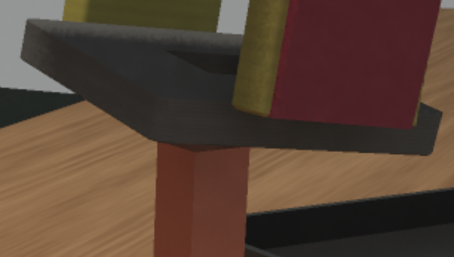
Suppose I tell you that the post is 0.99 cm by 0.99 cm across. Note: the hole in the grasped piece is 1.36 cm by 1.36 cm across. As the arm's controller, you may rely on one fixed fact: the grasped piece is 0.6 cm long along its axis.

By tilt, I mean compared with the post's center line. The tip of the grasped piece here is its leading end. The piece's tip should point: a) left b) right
b
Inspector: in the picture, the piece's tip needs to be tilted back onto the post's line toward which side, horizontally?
Right
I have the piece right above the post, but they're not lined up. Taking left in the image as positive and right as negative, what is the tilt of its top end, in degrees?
-9°
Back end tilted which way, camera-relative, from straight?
Toward the camera.
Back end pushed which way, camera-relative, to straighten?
Away from the camera.
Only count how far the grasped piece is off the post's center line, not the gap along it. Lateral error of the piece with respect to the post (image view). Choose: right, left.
Right
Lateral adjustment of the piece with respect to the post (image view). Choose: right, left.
Left
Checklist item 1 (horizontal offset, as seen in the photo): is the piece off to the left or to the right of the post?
Right
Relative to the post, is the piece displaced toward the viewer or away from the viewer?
Toward the viewer
